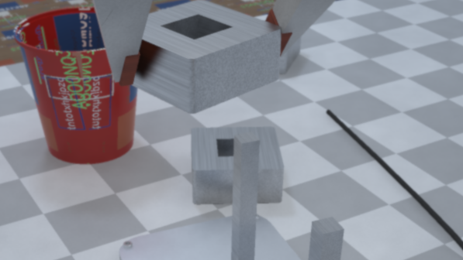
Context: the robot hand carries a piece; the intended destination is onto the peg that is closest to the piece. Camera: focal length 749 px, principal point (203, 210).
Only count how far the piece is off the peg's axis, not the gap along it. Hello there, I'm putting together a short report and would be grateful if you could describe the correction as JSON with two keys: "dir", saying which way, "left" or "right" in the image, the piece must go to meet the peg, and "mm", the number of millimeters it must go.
{"dir": "right", "mm": 19}
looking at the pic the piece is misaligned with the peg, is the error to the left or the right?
to the left
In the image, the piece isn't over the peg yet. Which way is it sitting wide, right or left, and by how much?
Left, 19 mm
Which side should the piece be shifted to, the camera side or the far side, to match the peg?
The camera side, 10 mm.
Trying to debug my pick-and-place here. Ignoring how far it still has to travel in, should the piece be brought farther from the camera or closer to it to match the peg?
Closer
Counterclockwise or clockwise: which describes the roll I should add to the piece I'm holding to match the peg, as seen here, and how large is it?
Clockwise, 21°.
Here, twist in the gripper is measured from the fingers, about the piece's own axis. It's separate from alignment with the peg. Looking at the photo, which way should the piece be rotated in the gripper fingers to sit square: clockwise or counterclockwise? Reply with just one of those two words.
clockwise
